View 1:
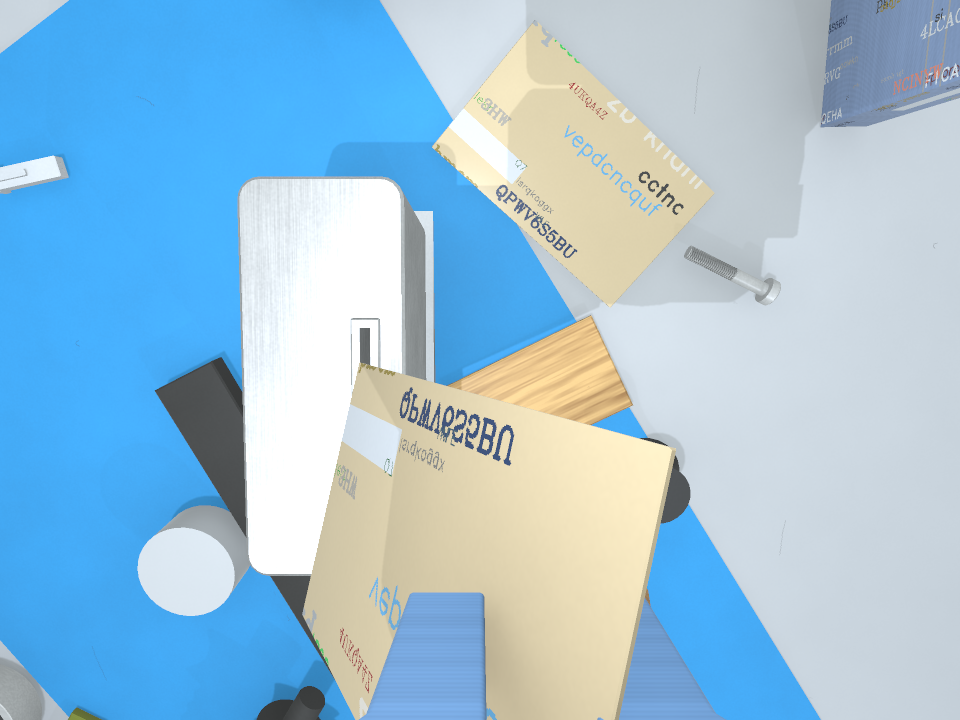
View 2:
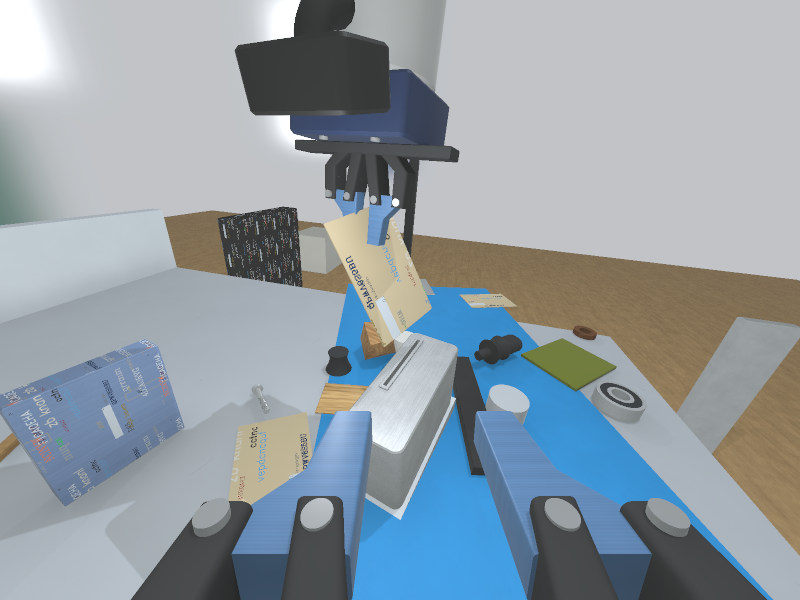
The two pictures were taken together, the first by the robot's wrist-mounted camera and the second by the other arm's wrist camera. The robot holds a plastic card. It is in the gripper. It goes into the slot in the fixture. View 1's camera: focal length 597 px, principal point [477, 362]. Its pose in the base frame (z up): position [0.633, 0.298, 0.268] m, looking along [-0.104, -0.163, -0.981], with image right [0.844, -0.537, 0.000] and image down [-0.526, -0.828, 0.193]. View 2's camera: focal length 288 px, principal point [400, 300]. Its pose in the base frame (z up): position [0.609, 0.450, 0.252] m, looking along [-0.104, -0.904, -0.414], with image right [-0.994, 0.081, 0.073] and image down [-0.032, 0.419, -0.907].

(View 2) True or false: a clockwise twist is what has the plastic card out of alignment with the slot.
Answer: True

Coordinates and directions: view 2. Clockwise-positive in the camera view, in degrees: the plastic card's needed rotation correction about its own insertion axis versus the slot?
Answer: -13.9°

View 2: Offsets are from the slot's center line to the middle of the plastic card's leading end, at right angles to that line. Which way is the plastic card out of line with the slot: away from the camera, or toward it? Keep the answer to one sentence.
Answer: It is out of line away from the camera.

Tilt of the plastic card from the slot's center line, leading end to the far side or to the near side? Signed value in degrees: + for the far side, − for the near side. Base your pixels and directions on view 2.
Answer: -15.0

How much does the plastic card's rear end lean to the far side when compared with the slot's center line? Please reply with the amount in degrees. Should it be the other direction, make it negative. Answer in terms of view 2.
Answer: 15.0

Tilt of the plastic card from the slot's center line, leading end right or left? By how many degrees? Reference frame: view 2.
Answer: 25.2° right

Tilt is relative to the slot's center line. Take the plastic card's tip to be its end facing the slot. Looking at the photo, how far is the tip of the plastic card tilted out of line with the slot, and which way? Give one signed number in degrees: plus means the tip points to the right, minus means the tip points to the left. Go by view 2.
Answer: 25.2°

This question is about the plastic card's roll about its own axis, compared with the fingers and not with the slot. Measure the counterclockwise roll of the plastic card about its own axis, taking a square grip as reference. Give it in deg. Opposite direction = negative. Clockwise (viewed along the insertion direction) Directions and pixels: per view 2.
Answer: -14.3

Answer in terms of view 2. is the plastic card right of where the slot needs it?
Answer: yes

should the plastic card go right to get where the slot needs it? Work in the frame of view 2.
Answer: no
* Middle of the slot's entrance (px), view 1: [366, 435]
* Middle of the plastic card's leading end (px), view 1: [332, 487]
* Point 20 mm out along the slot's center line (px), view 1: [349, 452]
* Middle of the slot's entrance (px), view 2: [403, 360]
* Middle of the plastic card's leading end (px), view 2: [409, 326]
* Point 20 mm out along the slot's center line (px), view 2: [403, 339]
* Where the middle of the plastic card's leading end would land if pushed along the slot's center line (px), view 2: [408, 356]
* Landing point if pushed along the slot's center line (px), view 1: [359, 456]

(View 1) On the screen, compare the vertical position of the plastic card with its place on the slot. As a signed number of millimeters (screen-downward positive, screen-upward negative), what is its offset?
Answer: +6 mm

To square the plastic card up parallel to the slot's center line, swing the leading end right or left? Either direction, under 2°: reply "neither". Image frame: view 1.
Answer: Right

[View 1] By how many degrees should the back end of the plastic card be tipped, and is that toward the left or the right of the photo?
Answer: 29.0°, toward the left.
